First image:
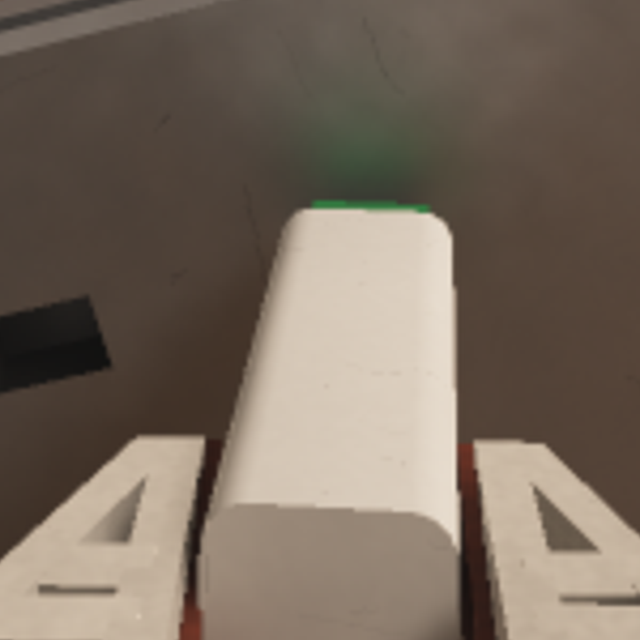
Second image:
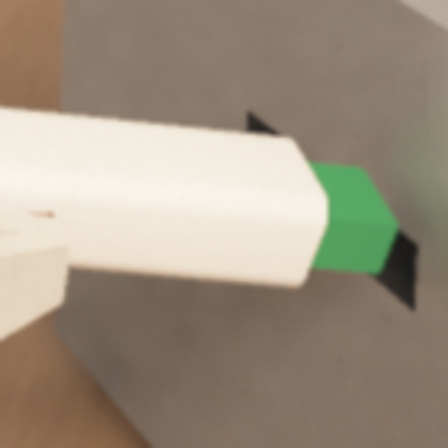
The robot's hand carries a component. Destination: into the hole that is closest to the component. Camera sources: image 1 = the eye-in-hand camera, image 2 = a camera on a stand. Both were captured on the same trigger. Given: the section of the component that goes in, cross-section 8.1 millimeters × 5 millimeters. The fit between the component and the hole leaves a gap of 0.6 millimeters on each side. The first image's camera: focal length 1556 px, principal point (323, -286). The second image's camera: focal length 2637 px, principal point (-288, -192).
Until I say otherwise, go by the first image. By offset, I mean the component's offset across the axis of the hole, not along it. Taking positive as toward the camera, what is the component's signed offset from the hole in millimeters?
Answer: +4 mm

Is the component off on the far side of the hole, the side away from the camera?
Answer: No

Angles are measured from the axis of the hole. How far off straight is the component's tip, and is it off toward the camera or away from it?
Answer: 9.8°, away from the camera

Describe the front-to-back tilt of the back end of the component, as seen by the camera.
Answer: Leaning toward the camera

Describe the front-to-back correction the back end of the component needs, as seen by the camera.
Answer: Leaning away from the camera

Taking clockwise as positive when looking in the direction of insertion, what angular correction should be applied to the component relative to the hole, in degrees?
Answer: -15.5°

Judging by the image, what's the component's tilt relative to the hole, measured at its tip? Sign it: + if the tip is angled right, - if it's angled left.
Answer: 3.0°
